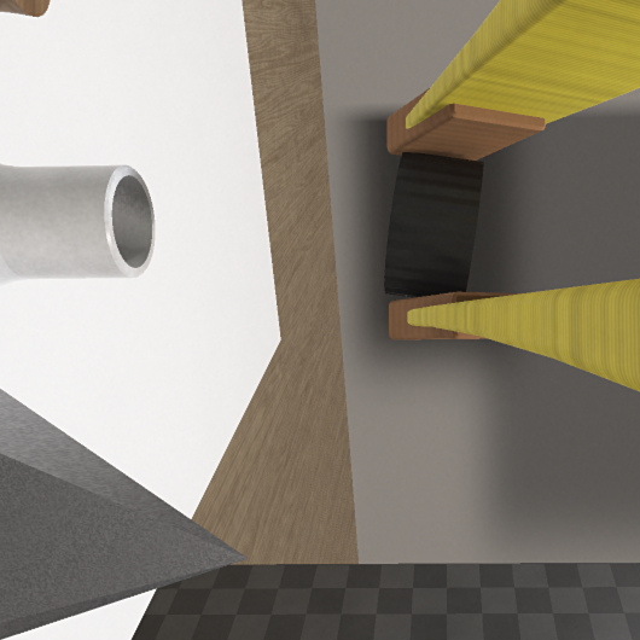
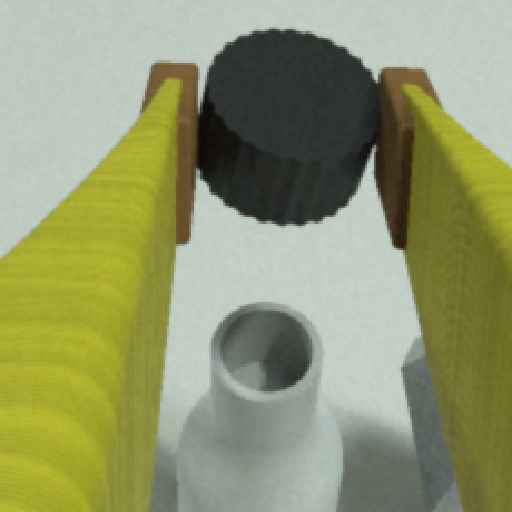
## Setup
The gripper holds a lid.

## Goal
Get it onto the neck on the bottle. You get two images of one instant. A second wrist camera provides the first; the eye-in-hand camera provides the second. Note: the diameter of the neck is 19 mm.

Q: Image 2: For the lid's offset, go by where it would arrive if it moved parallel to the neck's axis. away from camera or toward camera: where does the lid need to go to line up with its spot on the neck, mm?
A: toward camera, 4.9 mm
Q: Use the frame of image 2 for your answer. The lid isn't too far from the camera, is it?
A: Yes, it is.
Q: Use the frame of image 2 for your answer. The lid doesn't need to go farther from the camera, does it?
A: No, it doesn't.
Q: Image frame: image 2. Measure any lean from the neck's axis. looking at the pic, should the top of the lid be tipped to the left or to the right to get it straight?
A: left
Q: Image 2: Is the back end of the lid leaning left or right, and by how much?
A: Right, 8°
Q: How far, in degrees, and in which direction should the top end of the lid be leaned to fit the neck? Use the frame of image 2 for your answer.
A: 8° to the left
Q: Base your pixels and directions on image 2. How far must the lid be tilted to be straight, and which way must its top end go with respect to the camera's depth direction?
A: 2 degrees, top end toward the camera
